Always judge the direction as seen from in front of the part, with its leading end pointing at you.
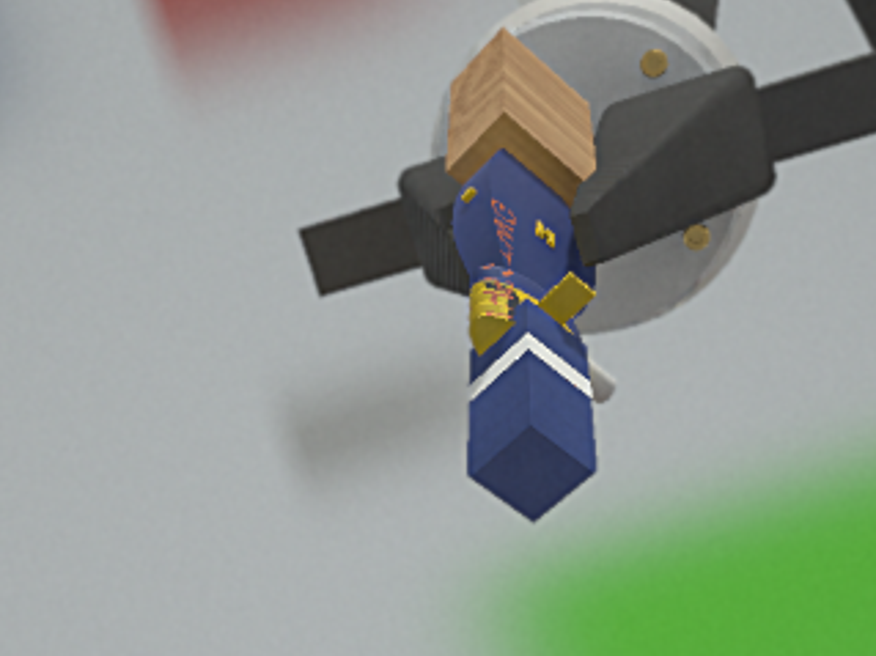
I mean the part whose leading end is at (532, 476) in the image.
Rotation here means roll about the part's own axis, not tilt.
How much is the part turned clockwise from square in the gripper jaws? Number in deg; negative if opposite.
-30
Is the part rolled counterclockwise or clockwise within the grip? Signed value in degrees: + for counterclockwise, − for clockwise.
30
